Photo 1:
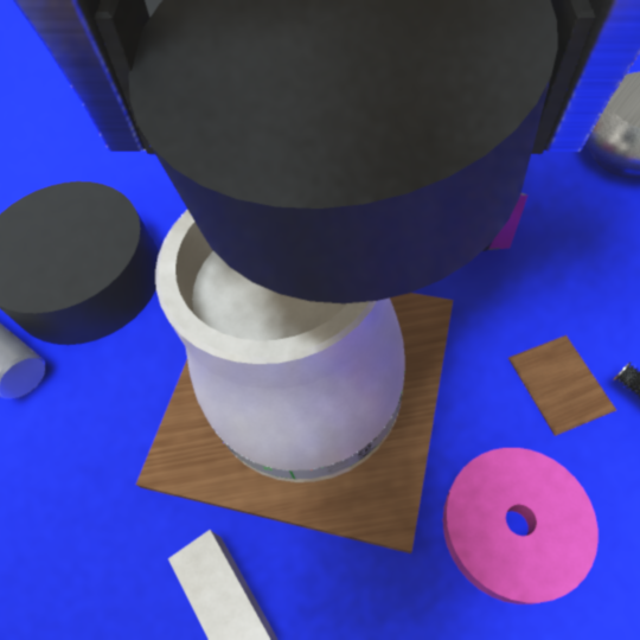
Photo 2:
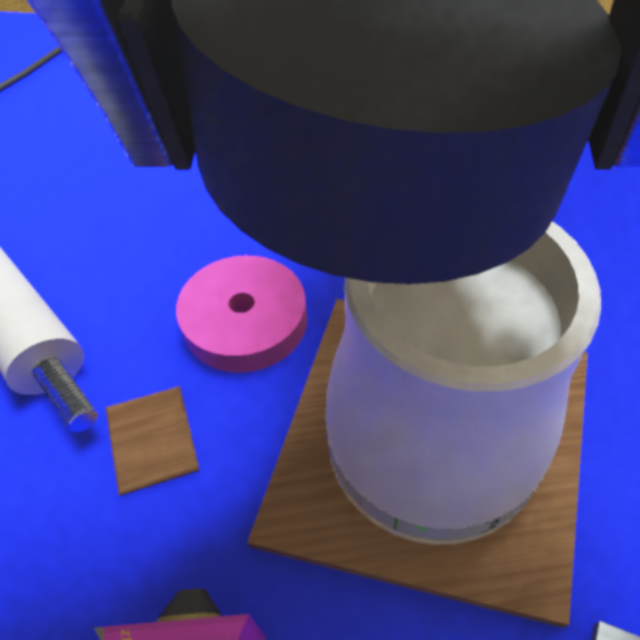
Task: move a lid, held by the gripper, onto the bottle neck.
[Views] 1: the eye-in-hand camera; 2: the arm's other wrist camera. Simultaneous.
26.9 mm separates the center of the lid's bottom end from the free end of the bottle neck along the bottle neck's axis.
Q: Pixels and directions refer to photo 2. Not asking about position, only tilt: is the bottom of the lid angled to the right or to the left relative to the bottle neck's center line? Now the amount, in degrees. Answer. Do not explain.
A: Left, 4°
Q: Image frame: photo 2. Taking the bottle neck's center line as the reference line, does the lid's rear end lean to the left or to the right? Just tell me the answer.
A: Right
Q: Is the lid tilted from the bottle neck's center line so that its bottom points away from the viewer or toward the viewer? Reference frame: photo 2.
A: Toward
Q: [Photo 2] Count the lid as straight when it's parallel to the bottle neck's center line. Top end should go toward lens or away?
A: toward
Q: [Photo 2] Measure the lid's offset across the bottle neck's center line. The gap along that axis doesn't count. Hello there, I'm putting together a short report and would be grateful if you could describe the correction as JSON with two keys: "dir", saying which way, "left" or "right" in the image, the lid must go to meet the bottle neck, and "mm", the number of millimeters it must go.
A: {"dir": "right", "mm": 17.5}
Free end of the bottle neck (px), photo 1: (271, 255)
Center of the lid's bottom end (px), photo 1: (352, 156)
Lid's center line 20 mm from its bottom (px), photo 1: (336, 47)
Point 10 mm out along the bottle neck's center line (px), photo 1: (262, 223)
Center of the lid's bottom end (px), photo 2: (384, 152)
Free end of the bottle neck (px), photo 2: (473, 277)
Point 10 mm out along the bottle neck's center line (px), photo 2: (482, 239)
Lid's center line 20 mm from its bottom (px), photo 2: (401, 15)
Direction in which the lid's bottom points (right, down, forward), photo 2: [-0.11, 0.60, 0.80]
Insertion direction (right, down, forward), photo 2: [-0.04, 0.55, 0.83]
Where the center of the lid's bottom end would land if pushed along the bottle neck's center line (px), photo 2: (379, 271)
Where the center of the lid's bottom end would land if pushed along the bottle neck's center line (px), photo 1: (356, 255)
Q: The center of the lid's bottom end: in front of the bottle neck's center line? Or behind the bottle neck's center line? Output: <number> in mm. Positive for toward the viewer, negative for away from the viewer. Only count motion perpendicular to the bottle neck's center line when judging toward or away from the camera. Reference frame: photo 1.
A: 3.3
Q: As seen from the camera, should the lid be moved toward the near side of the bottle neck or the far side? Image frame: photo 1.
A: far
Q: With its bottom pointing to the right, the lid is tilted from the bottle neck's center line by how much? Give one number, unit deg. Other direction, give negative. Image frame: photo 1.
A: 4
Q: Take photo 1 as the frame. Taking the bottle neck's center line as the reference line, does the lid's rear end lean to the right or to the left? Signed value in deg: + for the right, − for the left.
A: -4
